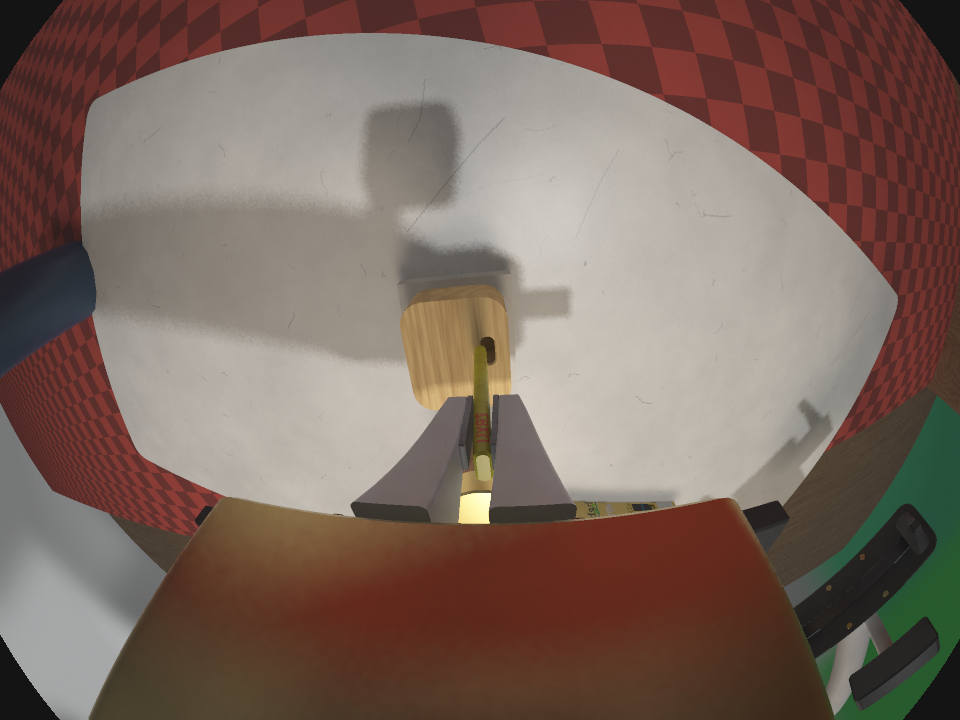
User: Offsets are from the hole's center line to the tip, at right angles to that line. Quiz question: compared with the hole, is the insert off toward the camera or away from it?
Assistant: Away from it

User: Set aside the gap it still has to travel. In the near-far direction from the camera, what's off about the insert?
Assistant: It's too far from the camera.

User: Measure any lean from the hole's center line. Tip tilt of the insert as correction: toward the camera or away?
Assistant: As correction, the tip should be tilted 2° away from the camera.

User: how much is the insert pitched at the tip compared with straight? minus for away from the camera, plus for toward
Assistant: +2°

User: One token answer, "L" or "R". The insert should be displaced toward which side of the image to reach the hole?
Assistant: R

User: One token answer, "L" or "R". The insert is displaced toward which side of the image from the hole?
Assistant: L

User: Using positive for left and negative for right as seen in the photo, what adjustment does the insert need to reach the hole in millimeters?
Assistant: -2.9 mm
